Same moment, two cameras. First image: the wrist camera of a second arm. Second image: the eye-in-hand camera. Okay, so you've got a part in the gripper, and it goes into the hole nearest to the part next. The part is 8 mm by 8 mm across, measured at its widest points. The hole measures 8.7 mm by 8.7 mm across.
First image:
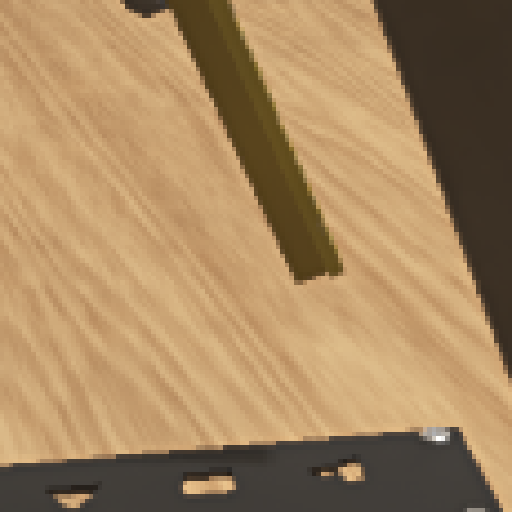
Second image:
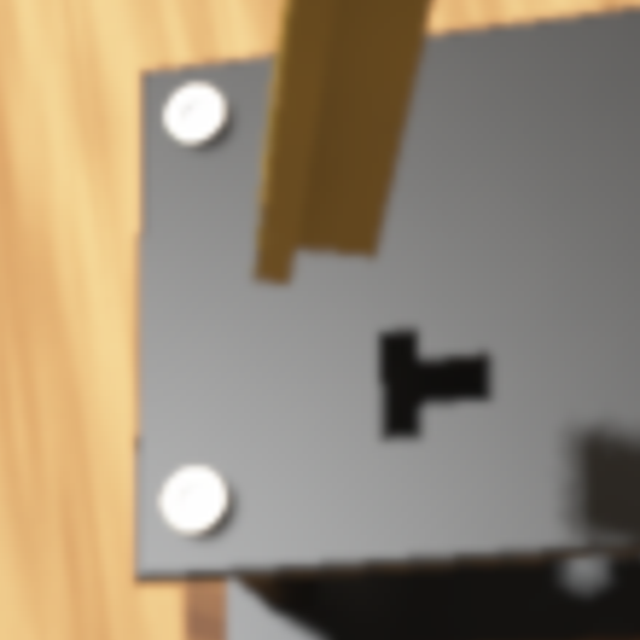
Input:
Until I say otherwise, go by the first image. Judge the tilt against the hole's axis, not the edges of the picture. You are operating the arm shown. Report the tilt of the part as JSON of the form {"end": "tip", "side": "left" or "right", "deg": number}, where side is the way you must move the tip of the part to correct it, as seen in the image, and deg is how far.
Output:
{"end": "tip", "side": "left", "deg": 19}
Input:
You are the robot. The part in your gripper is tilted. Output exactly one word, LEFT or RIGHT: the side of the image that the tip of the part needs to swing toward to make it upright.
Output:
LEFT
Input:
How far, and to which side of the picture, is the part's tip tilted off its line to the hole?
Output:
19° to the right
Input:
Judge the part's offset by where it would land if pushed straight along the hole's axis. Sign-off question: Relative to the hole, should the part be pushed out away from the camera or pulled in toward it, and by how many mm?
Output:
In toward the camera, 1 mm
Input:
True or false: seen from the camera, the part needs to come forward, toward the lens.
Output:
True
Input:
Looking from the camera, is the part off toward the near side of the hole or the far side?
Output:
Far side
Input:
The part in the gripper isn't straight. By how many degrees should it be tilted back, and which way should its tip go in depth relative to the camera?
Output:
2°, tip toward the camera
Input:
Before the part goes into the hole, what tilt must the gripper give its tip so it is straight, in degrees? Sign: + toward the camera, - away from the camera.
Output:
+2°
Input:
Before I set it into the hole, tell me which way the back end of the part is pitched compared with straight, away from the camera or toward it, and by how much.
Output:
Toward the camera by 2°
